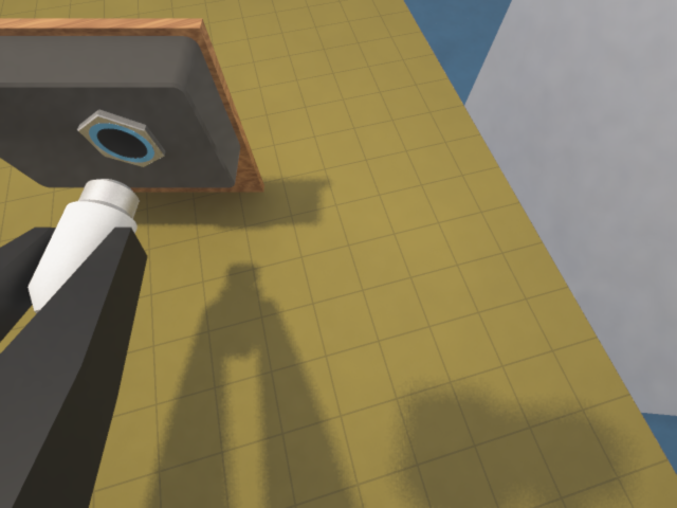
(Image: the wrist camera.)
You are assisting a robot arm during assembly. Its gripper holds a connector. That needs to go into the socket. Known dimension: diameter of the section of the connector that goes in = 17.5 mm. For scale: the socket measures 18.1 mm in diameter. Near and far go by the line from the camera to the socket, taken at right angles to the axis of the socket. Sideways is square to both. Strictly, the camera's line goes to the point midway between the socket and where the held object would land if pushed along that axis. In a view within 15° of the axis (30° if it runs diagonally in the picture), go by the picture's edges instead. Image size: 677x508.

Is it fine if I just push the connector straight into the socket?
Not yet. Tilt the connector's back end 3.0° right and 2.6° to the far side, pivoting on its tip. Move the connector 2.2 mm left and 2.1 mm to the far side. Then slide it straight in.
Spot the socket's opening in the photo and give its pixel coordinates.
x=123, y=144
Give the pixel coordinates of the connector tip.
x=115, y=189
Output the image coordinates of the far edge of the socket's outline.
x=119, y=155
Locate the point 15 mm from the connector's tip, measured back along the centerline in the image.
x=102, y=221
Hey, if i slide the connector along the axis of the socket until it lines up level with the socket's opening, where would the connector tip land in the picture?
x=130, y=144
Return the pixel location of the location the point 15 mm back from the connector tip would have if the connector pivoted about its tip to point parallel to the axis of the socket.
x=104, y=222
